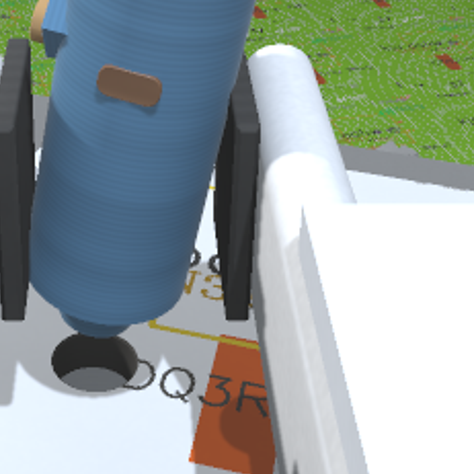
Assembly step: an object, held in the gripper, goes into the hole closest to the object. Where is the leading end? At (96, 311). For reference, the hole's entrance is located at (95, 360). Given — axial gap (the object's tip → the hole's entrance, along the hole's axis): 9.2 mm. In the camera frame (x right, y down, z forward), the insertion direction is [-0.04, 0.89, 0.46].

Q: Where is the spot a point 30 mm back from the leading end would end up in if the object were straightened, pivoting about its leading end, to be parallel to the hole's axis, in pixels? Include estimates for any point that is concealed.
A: (105, 75)
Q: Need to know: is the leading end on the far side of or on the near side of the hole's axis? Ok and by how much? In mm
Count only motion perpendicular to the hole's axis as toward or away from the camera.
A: near side, 2.1 mm
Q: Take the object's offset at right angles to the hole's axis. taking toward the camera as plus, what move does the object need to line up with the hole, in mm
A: -2.1 mm
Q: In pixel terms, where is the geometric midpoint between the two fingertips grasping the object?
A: (125, 129)
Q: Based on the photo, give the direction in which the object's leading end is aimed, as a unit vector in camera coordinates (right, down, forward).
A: [-0.17, 0.87, 0.47]
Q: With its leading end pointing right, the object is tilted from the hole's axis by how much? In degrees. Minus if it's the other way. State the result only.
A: -7
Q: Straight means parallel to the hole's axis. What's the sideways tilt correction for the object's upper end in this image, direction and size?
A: Left, 7°
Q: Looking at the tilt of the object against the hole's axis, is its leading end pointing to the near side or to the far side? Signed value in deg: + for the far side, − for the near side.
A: +1
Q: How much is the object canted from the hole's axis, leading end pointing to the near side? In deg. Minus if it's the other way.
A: -1
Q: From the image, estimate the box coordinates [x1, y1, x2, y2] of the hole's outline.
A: [53, 332, 136, 390]
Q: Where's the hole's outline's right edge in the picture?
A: (136, 361)
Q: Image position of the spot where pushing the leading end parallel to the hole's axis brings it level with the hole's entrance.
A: (93, 373)
